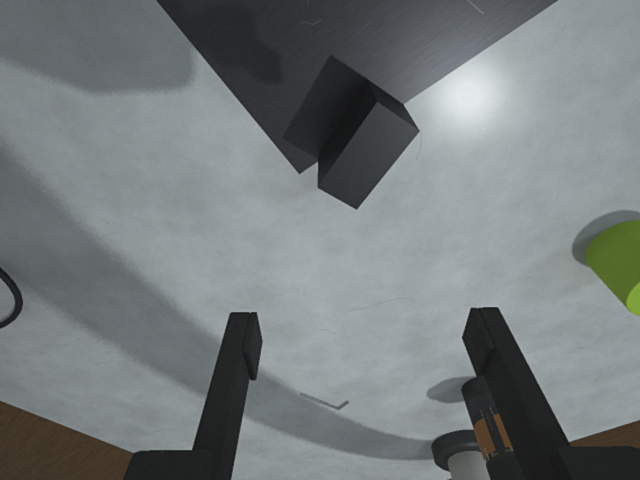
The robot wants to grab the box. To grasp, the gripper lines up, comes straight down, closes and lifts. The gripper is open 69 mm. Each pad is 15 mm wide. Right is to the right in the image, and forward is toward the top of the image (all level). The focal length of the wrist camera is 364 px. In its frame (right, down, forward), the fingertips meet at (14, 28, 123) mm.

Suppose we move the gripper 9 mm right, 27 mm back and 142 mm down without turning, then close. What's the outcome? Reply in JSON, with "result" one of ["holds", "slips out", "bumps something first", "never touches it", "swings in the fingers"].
{"result": "slips out"}

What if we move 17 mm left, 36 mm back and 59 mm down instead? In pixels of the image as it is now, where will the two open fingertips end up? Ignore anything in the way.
(250, 284) and (381, 281)

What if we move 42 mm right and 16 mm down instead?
(377, 293) and (565, 289)
